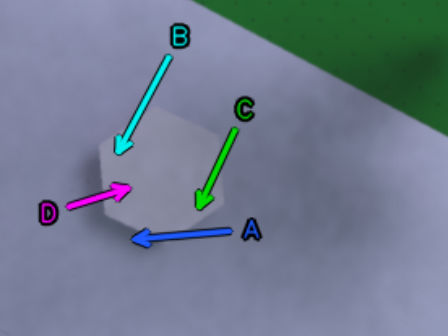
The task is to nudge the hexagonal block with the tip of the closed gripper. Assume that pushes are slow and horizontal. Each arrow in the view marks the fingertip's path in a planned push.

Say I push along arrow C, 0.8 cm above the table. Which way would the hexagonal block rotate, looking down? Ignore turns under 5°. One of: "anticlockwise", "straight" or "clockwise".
clockwise
